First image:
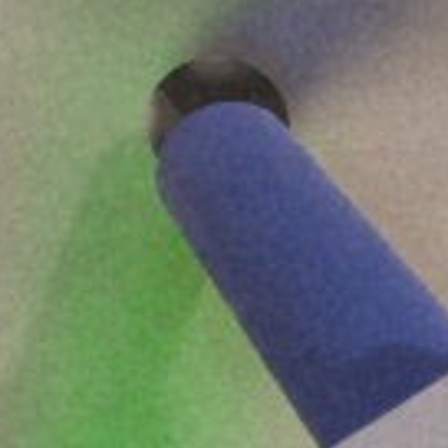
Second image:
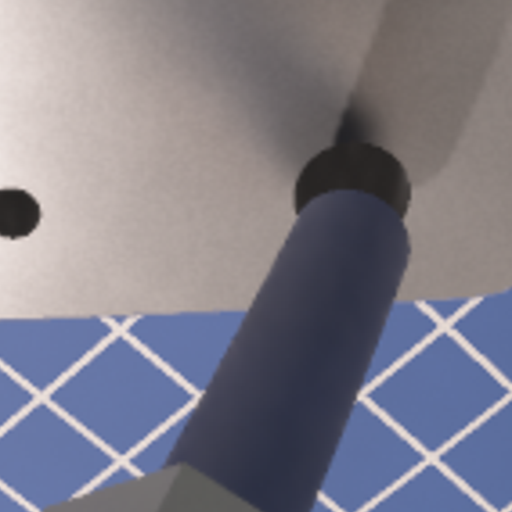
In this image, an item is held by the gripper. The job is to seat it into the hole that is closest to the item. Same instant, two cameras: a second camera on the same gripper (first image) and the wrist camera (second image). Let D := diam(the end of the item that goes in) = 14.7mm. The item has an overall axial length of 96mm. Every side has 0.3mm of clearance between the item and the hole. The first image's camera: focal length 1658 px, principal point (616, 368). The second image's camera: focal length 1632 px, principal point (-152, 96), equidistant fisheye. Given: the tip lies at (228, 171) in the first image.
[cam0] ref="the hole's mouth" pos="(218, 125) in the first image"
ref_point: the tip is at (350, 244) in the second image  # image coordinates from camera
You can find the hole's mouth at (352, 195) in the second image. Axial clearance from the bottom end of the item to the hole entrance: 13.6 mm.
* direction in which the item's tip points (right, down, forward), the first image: [-0.45, -0.45, 0.77]
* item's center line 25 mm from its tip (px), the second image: (303, 348)
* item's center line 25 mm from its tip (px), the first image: (303, 270)
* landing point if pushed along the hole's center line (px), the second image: (341, 193)
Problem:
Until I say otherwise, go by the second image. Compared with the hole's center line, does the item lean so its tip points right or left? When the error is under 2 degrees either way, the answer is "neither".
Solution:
right
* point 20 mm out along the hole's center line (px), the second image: (367, 273)
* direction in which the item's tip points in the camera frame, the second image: [0.46, -0.37, 0.81]
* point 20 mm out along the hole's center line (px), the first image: (211, 188)
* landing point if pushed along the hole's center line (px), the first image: (231, 129)
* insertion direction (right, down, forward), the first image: [-0.18, -0.44, 0.88]
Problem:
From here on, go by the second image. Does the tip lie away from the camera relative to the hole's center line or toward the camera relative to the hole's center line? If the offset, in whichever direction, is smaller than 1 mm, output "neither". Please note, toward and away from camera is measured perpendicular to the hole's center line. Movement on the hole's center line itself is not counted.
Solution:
neither
